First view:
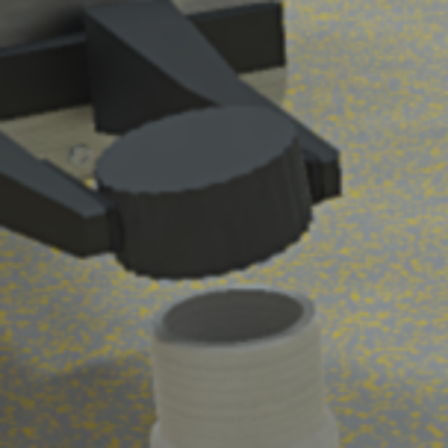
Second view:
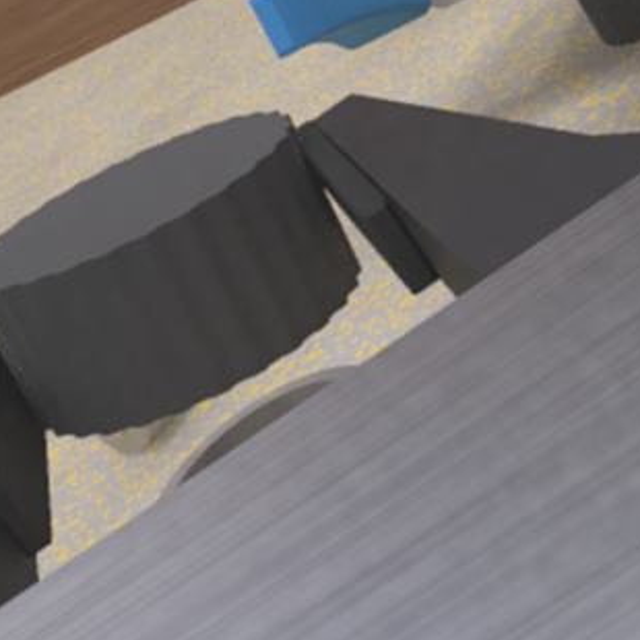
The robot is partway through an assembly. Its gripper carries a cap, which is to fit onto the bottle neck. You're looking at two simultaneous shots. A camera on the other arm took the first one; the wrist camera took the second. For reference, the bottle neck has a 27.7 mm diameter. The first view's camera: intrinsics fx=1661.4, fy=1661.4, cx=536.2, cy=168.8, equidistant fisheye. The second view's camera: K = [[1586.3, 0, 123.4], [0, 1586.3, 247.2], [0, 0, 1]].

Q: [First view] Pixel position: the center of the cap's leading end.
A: x=213, y=232
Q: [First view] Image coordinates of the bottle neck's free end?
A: x=232, y=314
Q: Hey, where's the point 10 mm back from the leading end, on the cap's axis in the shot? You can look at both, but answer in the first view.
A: x=200, y=174
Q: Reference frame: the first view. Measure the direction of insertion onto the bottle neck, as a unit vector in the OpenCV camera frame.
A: [0.02, 0.95, 0.30]
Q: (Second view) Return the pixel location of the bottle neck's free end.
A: x=265, y=458
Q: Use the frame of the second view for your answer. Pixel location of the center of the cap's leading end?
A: x=197, y=338
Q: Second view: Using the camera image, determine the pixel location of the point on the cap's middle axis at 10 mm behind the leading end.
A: x=148, y=242
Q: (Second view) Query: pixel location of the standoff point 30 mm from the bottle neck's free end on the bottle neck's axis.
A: x=78, y=205
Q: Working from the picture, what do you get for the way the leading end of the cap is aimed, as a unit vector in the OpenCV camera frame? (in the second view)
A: [0.44, 0.86, 0.24]
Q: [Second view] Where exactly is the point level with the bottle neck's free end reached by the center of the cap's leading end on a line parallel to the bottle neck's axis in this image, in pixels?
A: x=282, y=454
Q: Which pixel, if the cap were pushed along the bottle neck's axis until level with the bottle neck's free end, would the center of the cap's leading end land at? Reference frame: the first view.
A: x=220, y=314
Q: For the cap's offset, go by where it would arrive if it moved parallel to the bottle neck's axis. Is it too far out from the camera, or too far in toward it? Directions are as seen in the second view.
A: Too far in toward the camera, 1.3 mm.
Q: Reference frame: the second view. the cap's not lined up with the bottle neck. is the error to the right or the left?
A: to the right
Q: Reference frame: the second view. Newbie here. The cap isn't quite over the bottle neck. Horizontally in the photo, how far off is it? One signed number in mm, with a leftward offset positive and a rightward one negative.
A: -1.5 mm
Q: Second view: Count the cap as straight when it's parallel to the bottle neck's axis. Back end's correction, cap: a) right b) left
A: b
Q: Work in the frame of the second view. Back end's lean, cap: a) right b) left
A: a
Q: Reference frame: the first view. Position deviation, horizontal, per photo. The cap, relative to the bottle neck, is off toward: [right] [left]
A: Left
